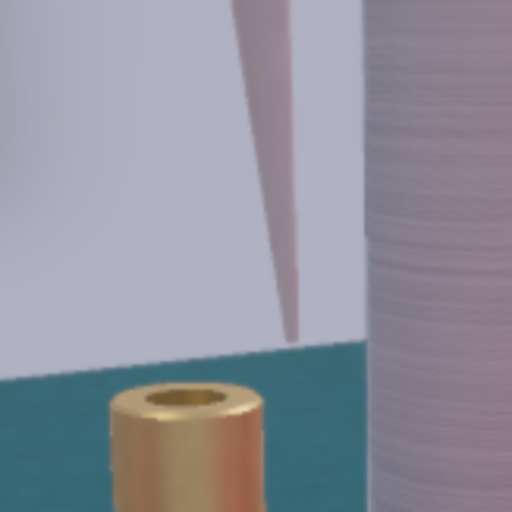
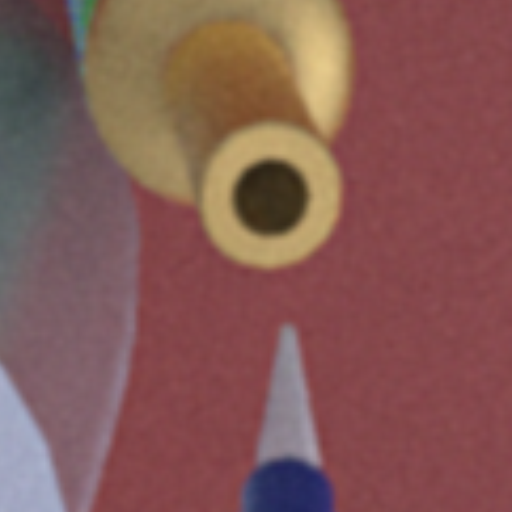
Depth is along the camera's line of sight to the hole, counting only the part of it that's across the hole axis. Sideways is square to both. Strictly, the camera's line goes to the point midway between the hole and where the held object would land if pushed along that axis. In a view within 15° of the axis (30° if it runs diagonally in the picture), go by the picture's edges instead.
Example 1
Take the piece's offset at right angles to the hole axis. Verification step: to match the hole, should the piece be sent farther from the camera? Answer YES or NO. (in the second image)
NO
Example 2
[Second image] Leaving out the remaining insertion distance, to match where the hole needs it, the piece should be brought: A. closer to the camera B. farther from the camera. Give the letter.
A
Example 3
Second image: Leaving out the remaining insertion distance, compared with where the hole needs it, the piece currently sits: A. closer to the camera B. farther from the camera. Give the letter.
B
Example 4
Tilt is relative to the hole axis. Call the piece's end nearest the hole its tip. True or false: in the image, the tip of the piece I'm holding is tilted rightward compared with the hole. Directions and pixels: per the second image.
True
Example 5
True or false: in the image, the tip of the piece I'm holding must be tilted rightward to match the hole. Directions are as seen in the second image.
False
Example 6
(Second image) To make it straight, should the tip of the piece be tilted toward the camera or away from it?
The tip should be tilted 3.1° toward the camera.
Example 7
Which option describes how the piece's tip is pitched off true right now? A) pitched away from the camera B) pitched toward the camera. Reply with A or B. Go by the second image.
A
